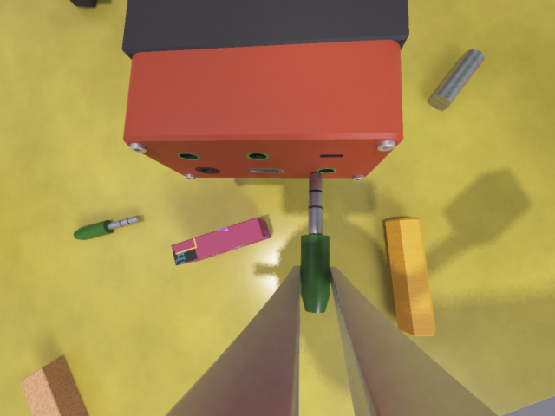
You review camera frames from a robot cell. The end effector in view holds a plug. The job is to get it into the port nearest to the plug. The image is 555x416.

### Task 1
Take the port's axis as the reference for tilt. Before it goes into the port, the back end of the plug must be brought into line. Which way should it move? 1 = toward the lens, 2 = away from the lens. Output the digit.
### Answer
2
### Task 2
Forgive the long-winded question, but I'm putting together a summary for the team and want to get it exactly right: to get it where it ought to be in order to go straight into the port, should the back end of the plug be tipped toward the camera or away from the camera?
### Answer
Away
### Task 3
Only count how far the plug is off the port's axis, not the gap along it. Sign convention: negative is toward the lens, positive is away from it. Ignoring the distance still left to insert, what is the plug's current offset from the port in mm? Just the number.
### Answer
2.8
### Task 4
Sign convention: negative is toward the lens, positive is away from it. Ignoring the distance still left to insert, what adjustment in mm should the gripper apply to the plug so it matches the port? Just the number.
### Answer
-2.8
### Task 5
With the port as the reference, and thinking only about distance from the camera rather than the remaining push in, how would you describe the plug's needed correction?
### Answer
Closer to the camera
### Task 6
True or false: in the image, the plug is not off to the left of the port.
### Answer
False
